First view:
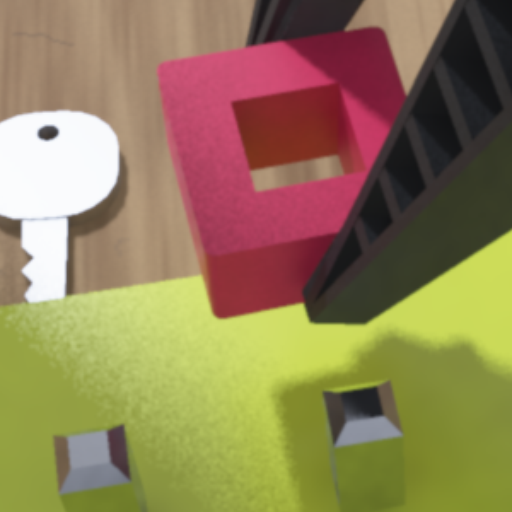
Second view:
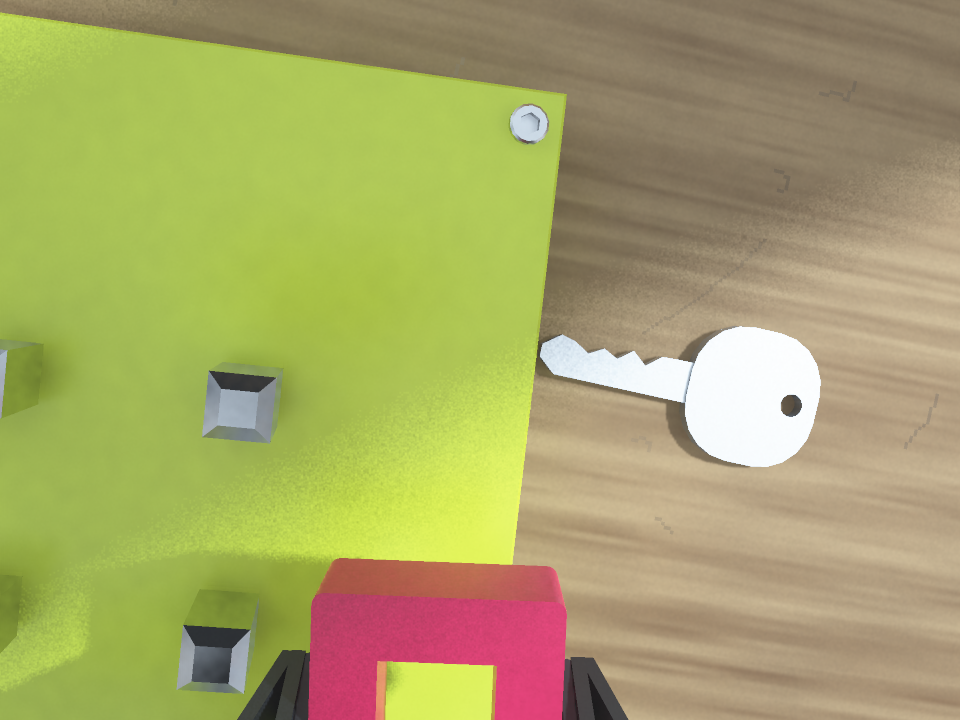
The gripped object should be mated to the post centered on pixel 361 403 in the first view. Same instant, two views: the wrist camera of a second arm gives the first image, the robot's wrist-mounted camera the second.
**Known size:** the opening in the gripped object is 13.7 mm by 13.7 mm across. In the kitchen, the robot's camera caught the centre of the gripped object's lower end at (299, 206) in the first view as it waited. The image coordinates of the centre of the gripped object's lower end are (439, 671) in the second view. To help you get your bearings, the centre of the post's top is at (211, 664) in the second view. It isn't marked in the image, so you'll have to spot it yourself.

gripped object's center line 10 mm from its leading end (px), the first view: (298, 160)
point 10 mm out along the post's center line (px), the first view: (358, 355)
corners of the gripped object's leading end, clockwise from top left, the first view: (165, 137), (379, 99), (437, 277), (213, 322)
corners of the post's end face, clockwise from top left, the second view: (195, 645), (232, 648), (228, 683), (191, 681)
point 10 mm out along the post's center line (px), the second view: (202, 694)
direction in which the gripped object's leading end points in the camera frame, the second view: [0.00, -0.09, 1.00]
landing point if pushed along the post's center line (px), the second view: (436, 659)
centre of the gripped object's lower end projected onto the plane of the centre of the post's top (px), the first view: (302, 230)

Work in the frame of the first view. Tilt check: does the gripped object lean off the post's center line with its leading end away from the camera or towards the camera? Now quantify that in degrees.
away, 7.3°

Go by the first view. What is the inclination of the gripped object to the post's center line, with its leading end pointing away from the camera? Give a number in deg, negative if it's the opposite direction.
+7.3

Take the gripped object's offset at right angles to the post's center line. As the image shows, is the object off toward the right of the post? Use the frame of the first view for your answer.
No

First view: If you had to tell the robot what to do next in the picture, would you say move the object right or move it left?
I'd say move it right.

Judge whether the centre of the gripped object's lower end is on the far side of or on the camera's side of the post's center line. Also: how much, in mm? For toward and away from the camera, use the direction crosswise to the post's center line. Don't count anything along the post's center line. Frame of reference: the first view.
far side, 29 mm

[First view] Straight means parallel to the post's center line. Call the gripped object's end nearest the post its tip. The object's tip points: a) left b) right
a

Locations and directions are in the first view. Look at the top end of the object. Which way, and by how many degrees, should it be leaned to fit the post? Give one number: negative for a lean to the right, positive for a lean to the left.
+2.9°

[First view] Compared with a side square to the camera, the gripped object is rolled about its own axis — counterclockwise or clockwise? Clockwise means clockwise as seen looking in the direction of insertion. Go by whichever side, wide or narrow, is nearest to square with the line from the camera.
counterclockwise

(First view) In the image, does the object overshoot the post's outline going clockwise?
No.

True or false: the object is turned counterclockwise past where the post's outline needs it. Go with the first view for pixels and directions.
True

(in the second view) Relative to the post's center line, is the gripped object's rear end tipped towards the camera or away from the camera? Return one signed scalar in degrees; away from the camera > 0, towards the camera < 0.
+1.6

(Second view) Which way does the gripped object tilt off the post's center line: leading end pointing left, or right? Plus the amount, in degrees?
right, 7.7°

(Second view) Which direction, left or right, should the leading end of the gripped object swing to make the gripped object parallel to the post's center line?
left
